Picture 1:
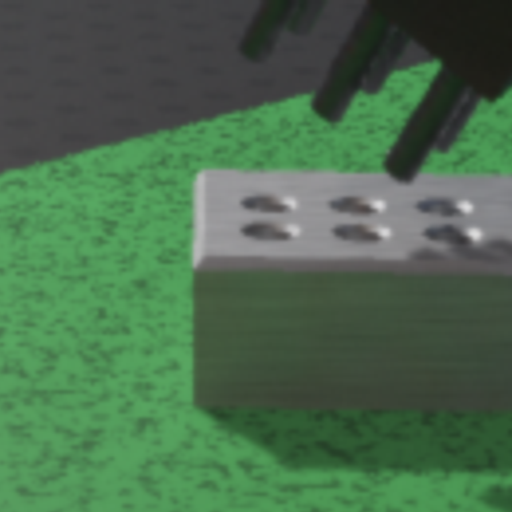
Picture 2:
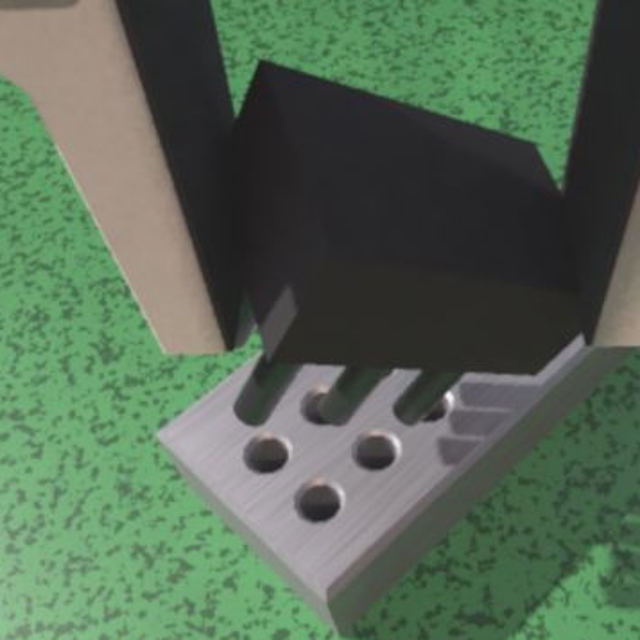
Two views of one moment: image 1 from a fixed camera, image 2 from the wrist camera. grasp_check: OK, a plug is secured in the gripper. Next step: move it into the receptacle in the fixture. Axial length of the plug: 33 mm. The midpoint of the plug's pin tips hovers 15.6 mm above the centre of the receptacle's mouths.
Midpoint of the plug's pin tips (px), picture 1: (345, 96)
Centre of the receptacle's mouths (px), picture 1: (358, 218)
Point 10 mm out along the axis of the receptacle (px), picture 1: (361, 142)
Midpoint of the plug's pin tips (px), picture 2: (322, 375)
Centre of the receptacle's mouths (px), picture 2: (349, 427)
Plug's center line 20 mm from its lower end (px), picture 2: (391, 275)
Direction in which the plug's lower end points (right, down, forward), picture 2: [-0.48, 0.47, 0.74]
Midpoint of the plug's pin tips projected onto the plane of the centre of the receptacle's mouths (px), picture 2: (335, 433)
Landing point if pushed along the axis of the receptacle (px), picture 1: (341, 216)
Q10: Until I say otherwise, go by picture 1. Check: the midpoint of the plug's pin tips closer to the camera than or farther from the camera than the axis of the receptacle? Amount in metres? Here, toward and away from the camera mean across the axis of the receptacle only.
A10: 0.0007 m farther
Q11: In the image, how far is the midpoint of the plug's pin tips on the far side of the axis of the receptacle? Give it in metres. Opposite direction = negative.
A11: 0.0007
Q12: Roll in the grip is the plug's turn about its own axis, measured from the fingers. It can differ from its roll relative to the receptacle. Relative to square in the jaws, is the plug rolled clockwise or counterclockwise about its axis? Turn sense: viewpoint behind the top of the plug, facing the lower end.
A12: Counterclockwise
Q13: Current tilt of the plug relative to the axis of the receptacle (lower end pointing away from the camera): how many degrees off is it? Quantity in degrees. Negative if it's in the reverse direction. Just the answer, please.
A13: 18
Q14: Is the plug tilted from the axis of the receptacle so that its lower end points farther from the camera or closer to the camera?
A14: Farther
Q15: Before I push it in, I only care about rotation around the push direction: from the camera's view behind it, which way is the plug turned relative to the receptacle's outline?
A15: Clockwise
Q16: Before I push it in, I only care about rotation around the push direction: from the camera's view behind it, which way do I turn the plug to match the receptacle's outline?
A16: Counterclockwise
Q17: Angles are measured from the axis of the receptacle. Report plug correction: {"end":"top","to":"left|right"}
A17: {"end":"top","to":"left"}
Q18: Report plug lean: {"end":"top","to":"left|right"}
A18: {"end":"top","to":"right"}
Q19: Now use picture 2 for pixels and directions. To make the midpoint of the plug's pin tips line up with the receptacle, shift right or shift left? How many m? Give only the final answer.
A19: 0.0024 m right
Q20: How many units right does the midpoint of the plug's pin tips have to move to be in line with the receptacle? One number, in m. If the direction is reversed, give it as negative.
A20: 0.0024
